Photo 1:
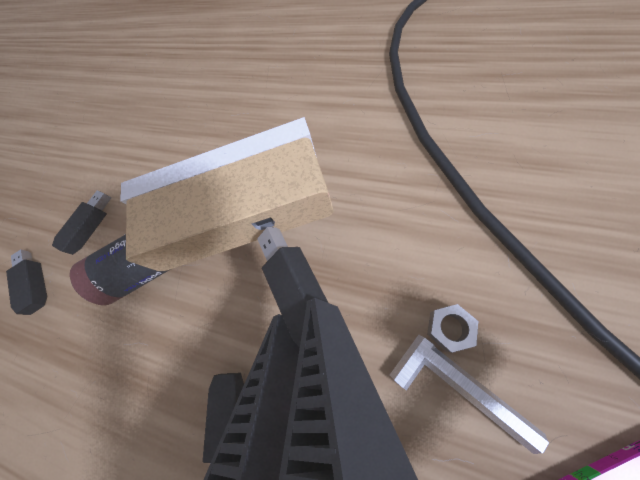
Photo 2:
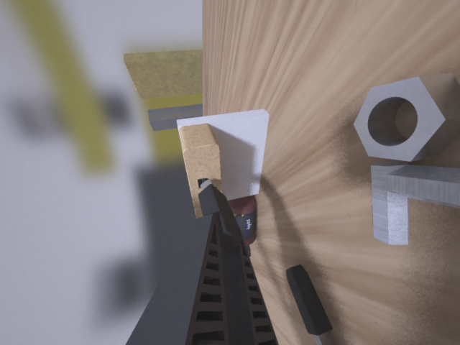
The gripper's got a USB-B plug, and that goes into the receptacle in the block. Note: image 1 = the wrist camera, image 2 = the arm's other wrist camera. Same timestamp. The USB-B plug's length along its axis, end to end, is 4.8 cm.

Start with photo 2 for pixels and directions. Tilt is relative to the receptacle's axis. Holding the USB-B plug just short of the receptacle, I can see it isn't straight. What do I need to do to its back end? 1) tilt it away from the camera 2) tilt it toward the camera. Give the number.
1
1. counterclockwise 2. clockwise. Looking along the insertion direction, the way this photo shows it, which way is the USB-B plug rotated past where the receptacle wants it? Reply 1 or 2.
1
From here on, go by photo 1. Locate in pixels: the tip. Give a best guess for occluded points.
(269, 232)
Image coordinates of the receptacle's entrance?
(264, 224)
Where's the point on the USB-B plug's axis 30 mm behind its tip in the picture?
(299, 297)
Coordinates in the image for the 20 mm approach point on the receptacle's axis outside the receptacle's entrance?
(274, 269)
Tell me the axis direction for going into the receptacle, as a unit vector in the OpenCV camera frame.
[-0.27, -0.88, 0.38]
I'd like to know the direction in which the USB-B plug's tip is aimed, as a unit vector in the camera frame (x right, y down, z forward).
[-0.45, -0.81, 0.38]
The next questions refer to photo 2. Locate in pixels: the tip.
(208, 184)
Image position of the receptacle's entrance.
(203, 182)
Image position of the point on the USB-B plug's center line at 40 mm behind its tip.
(223, 228)
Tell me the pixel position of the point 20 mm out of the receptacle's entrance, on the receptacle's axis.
(209, 205)
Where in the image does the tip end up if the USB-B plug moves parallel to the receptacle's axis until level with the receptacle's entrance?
(207, 181)
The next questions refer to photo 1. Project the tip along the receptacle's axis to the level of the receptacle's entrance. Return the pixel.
(267, 226)
